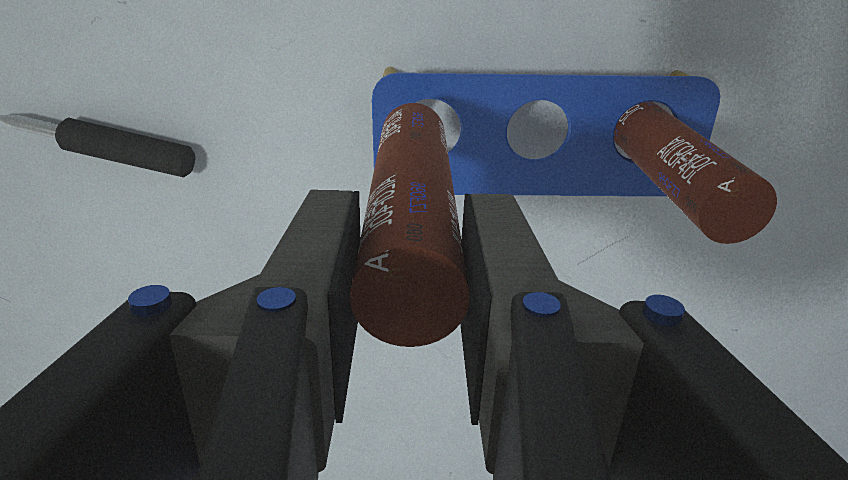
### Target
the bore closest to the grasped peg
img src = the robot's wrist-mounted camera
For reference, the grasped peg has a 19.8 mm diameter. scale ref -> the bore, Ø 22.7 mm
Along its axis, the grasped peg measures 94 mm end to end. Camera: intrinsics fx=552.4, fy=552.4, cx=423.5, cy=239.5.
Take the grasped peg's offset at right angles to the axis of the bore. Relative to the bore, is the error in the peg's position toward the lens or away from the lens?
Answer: Toward the lens

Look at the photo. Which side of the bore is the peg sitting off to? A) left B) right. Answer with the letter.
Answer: A

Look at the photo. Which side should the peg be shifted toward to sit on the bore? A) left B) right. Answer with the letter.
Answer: B

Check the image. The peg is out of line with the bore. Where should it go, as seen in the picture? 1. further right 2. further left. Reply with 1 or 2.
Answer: 1
